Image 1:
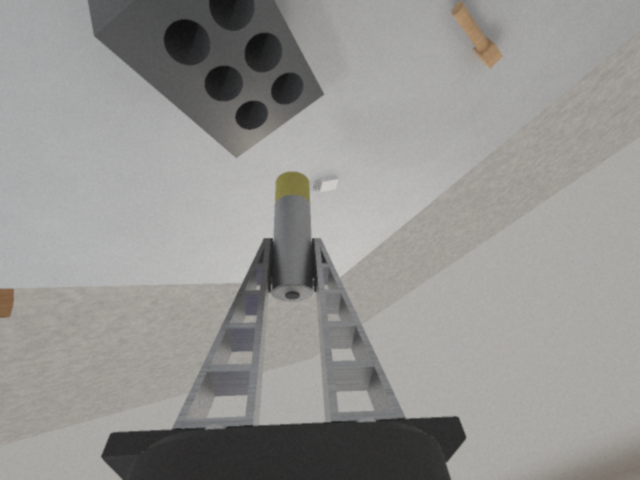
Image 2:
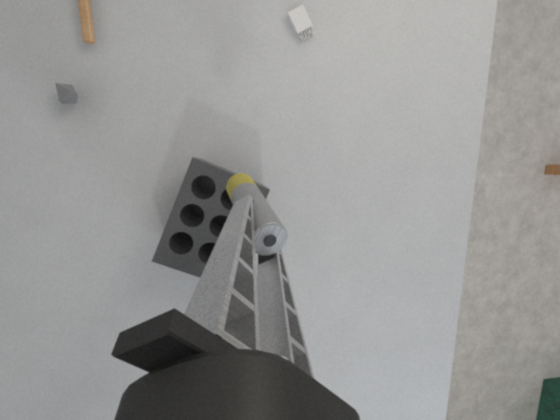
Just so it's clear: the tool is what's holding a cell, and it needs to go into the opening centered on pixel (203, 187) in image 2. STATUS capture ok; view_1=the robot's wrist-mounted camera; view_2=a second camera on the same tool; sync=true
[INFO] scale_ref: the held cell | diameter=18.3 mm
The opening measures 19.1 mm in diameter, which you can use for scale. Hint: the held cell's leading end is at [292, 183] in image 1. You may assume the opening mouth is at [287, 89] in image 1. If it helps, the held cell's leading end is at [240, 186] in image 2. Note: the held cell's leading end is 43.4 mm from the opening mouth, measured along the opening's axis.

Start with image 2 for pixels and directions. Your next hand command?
Swing the cell's back end 11 degrees to the left and 18 degrees toward the top of the picture, pivoting on its tip. Shift the cell 28.0 mm to the left and 4.1 mm toward the bottom of the picture. Then slide it straight in.
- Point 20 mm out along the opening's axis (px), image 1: [301, 111]
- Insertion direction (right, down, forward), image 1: [-0.40, -0.80, 0.45]
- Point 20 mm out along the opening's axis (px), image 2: [200, 189]
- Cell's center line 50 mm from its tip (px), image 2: [260, 224]
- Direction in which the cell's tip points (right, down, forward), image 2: [-0.33, -0.46, 0.83]
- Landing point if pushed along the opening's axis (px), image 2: [239, 181]
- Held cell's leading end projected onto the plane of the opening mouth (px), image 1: [266, 131]
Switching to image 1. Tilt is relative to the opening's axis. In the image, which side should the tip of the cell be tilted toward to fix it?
Left
